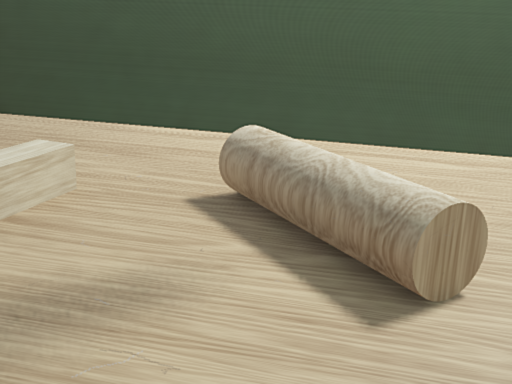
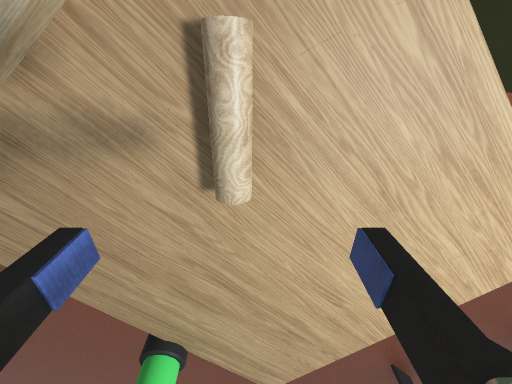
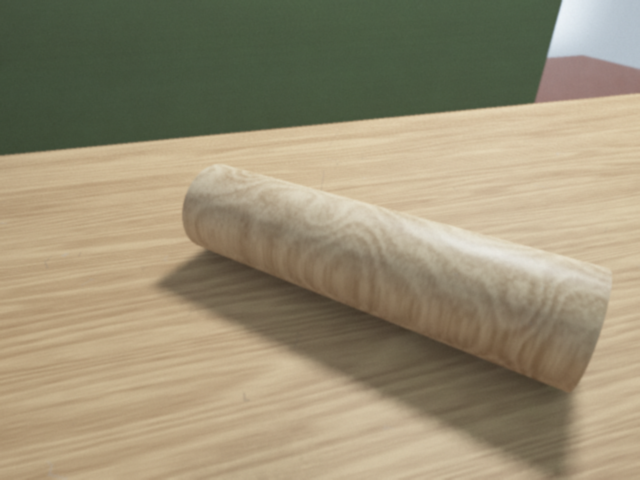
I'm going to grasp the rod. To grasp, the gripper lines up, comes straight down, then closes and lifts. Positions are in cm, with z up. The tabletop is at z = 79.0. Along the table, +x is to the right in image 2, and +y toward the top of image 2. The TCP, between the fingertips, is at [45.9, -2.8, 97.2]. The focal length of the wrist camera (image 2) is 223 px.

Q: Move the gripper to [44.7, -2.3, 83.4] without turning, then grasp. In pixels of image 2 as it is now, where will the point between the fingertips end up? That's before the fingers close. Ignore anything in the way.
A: [228, 135]

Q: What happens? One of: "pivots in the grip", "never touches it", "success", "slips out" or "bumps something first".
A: never touches it

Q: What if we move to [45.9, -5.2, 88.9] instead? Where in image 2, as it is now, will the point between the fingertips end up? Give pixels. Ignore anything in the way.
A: [239, 192]

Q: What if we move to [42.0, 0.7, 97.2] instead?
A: [83, 153]

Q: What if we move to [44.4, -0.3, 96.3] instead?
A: [180, 172]

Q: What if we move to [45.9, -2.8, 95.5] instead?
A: [229, 217]

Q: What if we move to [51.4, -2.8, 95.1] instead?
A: [350, 211]

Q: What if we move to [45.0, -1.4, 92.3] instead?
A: [215, 162]

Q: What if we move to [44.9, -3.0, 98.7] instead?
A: [186, 281]

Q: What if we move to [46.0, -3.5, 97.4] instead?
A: [228, 262]
